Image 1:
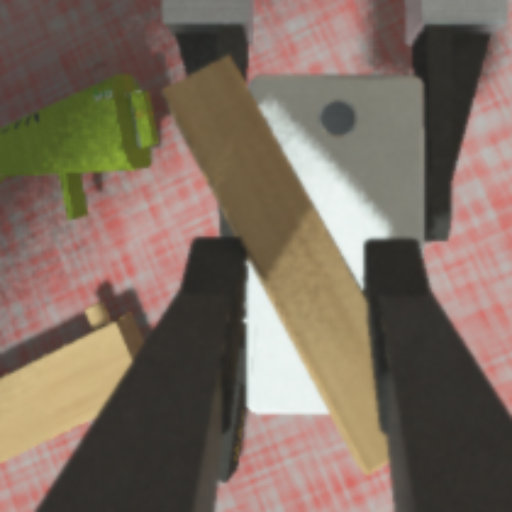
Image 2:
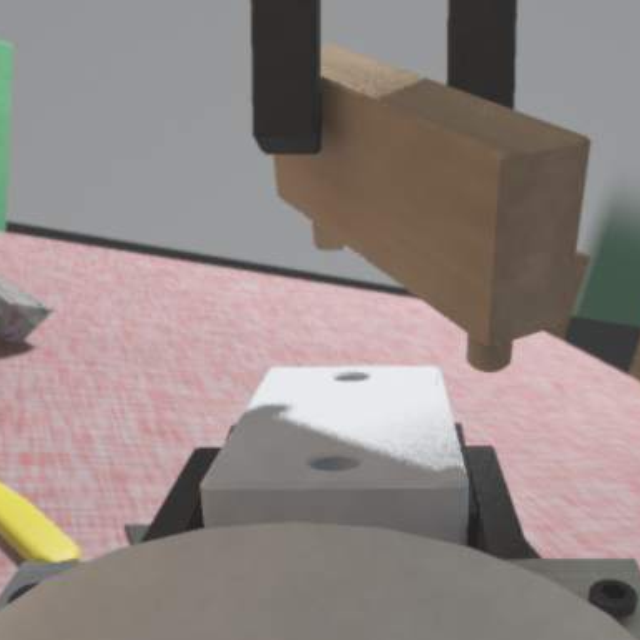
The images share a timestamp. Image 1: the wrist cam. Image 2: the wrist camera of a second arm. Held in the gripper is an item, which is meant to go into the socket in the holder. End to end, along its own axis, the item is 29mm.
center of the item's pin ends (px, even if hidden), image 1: (290, 268)
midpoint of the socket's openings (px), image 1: (338, 241)
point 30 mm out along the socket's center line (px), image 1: (346, 277)
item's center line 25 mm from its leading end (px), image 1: (292, 252)
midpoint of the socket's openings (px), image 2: (344, 411)
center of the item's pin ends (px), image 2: (399, 297)
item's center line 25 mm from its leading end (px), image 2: (397, 119)
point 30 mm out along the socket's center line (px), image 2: (338, 209)
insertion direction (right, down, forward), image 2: [0.01, 0.92, 0.38]
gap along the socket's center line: 0.0174 m
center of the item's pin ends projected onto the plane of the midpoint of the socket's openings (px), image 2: (400, 408)
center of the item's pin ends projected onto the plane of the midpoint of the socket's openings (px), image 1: (291, 248)
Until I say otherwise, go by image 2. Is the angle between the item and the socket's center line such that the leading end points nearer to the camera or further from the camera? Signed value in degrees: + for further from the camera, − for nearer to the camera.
17
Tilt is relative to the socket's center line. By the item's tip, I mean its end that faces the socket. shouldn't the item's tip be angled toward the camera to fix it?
yes
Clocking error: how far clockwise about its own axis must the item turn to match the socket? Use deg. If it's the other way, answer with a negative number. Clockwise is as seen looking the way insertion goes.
30
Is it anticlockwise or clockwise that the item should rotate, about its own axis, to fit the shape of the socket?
clockwise
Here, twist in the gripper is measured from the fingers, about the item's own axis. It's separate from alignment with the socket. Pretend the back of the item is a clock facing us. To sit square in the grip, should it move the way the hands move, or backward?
It should move the way the hands move, 30°.
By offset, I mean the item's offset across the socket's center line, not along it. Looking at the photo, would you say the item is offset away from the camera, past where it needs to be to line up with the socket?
Yes
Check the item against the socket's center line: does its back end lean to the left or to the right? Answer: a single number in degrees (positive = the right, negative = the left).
-1
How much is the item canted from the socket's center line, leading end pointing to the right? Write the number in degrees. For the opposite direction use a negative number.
1
